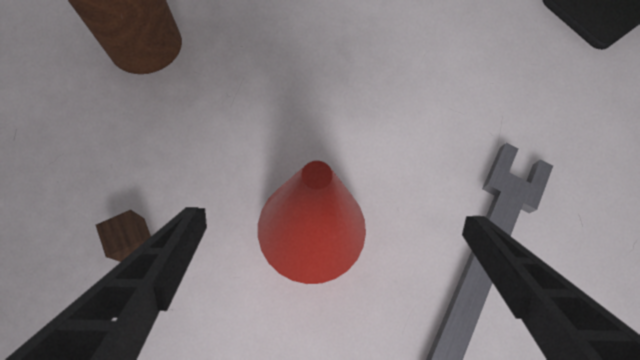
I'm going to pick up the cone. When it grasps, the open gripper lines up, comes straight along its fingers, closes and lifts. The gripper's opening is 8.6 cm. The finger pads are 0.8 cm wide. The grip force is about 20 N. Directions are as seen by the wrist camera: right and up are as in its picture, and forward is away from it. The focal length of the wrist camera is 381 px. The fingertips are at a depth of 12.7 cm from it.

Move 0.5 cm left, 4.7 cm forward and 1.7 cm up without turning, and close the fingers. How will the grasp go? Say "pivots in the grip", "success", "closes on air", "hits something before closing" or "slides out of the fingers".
success

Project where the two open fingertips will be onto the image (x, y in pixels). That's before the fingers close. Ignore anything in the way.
[226, 170] and [413, 176]

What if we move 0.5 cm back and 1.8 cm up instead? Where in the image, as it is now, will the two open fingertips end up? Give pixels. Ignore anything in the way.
[201, 164] and [469, 173]

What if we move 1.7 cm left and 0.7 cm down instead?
[154, 239] and [412, 246]
